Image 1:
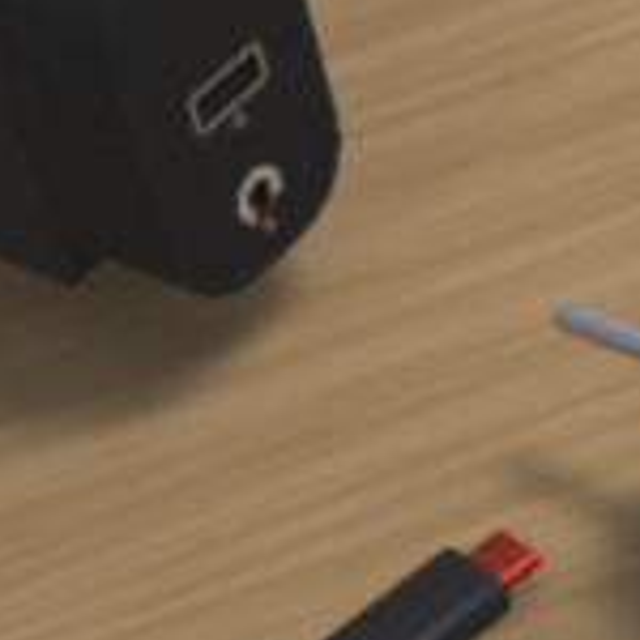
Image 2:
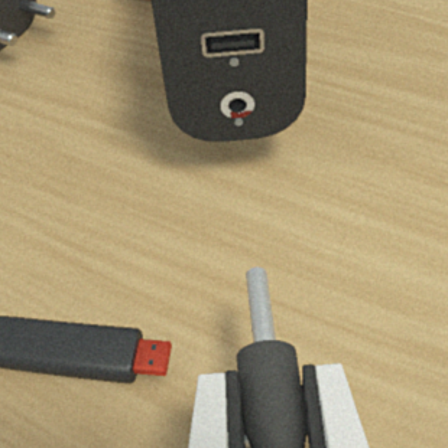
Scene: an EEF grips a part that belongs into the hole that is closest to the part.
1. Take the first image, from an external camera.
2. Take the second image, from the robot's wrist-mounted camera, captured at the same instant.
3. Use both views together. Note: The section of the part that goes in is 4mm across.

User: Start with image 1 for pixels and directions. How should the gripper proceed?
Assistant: It's lined up and straight, so slide it straight in.
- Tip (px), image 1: (559, 313)
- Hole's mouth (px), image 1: (259, 194)
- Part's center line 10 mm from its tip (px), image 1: (622, 338)
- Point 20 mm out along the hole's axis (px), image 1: (378, 240)
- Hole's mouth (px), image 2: (237, 105)
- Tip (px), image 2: (255, 271)
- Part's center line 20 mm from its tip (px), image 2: (267, 365)
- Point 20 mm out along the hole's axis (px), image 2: (243, 162)
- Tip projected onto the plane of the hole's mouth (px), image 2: (237, 107)
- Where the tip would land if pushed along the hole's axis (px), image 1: (260, 197)

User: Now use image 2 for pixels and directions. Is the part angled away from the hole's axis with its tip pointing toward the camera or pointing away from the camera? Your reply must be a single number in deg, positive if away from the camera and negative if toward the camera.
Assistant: 0
